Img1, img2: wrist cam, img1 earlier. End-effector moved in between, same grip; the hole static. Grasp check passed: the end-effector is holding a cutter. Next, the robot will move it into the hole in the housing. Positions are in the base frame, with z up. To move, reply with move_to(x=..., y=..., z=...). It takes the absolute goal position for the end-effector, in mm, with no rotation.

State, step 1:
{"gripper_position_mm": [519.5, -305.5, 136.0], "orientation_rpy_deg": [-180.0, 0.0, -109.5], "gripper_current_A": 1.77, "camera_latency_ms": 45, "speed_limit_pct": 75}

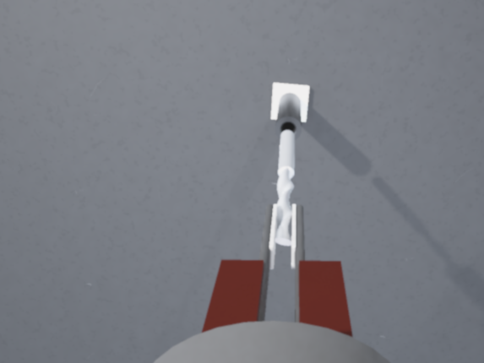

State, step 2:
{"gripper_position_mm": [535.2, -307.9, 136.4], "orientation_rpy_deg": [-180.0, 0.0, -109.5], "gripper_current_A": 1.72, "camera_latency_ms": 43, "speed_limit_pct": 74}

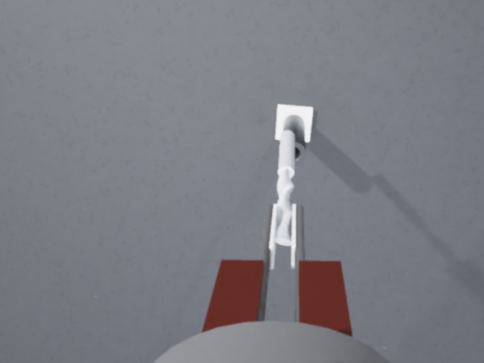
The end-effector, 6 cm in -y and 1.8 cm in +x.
move_to(x=553.2, y=-367.9, z=136.4)
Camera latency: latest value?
43 ms
